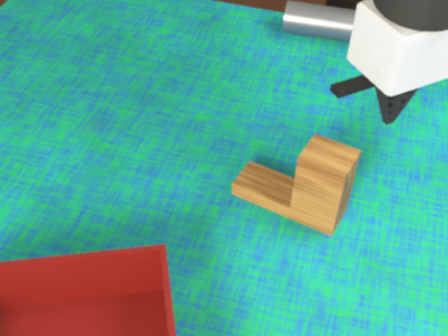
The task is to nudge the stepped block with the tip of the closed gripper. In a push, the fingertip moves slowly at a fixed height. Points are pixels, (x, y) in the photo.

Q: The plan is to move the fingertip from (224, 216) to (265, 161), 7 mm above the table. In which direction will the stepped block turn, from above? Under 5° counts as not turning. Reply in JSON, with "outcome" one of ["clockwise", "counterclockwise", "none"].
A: {"outcome": "clockwise"}
